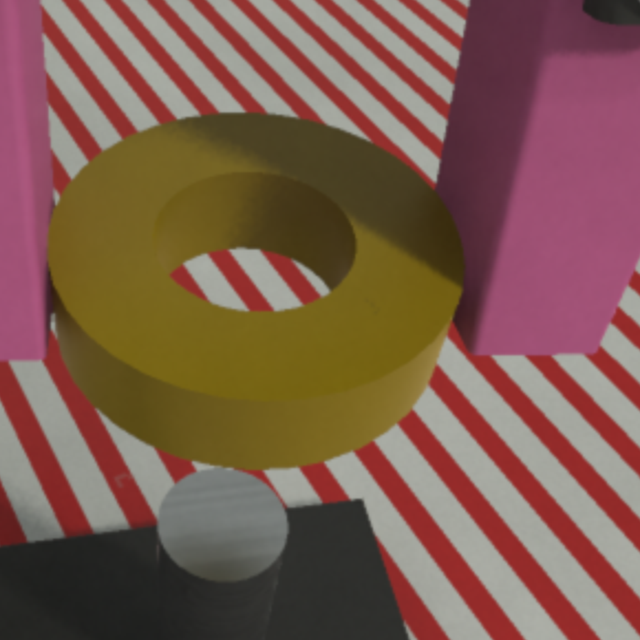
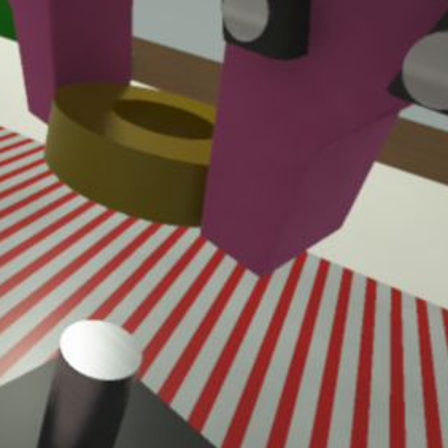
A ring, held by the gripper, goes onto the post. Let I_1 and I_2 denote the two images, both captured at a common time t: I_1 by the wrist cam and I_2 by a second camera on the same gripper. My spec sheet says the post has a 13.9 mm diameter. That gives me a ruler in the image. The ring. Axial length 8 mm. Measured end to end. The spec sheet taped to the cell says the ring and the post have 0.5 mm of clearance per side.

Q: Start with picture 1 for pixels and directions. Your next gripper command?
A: It's lined up and straight, so slide it straight on.

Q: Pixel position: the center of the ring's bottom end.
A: (245, 313)

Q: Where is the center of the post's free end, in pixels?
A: (222, 522)

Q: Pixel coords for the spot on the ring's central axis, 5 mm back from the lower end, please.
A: (250, 268)

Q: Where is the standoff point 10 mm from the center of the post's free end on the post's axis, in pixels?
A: (228, 470)

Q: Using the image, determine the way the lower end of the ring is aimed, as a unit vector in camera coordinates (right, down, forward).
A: [-0.01, 0.63, 0.78]

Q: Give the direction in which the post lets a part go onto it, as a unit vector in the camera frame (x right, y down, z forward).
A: [-0.01, 0.63, 0.78]

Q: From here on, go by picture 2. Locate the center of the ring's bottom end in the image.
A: (150, 172)

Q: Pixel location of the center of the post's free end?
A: (101, 348)

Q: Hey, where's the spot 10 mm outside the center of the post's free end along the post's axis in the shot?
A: (114, 300)

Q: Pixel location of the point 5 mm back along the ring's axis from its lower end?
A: (159, 140)

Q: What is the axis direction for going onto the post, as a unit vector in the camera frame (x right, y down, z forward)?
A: [-0.21, 0.88, 0.43]

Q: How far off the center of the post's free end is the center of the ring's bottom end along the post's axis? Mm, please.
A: 32.8 mm

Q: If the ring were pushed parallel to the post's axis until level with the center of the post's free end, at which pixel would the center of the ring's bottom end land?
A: (101, 348)

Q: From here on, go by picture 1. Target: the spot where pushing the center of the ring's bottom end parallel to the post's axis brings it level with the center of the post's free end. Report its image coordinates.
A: (222, 522)
